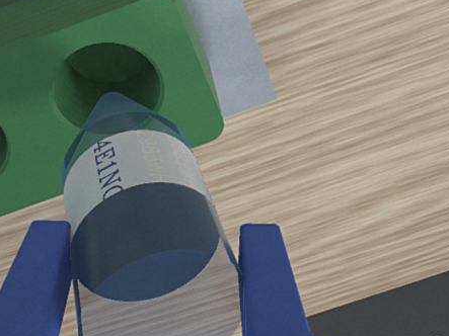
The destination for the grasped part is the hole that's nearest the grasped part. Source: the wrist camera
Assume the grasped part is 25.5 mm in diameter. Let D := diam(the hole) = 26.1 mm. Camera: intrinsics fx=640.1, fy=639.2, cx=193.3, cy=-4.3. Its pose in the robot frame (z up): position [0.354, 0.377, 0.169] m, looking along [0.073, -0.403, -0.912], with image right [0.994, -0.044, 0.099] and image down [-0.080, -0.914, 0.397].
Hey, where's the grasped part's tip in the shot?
x=111, y=104

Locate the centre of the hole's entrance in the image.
x=106, y=92

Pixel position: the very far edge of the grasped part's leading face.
x=111, y=115

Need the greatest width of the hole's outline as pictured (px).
108

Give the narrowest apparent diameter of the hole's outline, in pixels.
92

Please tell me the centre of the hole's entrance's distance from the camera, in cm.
15.9 cm

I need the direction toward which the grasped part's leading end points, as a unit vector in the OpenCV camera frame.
[-0.25, -0.39, 0.89]

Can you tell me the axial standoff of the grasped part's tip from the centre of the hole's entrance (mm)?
9.6

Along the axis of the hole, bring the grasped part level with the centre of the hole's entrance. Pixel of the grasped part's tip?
x=112, y=82

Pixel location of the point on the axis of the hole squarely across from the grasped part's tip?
x=105, y=114

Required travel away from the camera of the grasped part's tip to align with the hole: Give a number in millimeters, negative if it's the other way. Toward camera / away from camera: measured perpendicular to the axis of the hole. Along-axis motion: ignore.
2.8

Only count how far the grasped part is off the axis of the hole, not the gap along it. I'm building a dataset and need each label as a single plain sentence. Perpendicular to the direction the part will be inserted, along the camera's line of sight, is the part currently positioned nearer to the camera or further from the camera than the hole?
It is positioned nearer to the camera.

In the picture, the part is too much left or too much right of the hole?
Too much right

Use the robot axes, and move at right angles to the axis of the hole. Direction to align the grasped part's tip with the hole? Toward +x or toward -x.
-x

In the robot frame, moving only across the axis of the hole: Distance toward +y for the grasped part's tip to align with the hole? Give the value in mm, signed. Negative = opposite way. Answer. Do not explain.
-2.6

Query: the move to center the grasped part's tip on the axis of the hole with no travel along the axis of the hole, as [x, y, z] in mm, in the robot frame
[-1.6, -2.6, 0.0]

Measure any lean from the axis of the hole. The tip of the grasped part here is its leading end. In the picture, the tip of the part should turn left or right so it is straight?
right

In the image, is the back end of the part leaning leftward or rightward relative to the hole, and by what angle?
Rightward, 9°

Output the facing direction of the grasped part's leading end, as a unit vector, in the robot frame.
[-0.15, 0.01, -0.99]

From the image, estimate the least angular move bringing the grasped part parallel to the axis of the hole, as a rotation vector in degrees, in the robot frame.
[-1, -9, 0]

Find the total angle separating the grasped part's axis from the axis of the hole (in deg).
9
